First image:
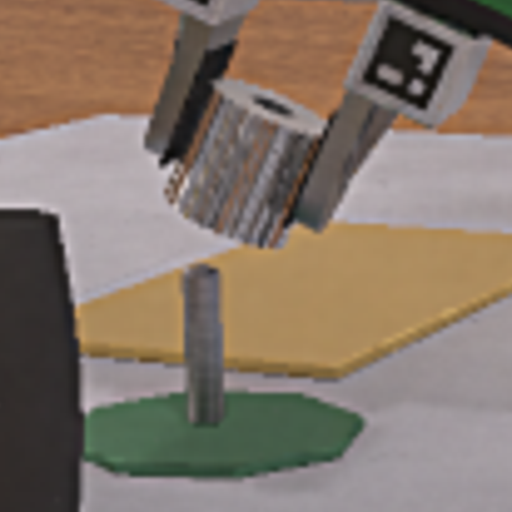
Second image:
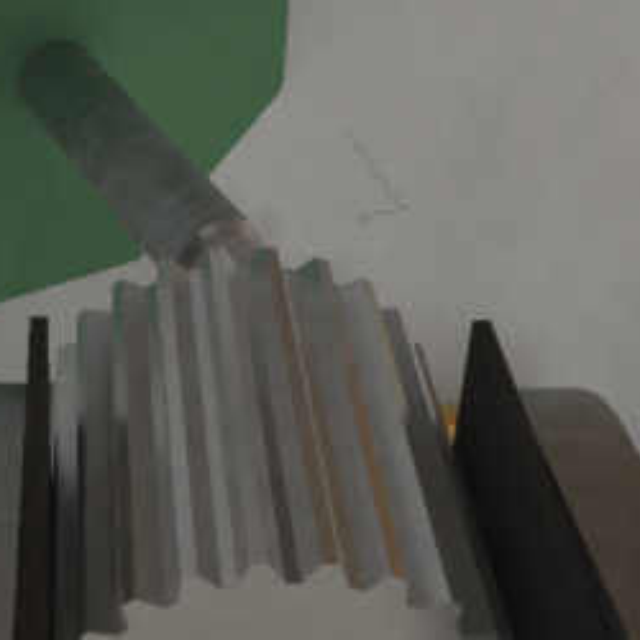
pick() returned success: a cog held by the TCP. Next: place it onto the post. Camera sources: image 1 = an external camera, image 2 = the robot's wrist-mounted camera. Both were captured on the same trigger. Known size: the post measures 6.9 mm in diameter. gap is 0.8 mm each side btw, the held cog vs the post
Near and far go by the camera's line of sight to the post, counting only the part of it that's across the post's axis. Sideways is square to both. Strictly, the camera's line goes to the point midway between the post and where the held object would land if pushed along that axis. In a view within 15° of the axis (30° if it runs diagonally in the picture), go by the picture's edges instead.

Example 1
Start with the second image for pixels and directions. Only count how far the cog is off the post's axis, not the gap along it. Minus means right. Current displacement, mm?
5 mm

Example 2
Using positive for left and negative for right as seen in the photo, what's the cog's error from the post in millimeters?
+5 mm

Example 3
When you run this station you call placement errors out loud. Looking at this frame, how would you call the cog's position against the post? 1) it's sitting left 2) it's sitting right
1

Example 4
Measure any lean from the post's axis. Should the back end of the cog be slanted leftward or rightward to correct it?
It should be slanted rightward.
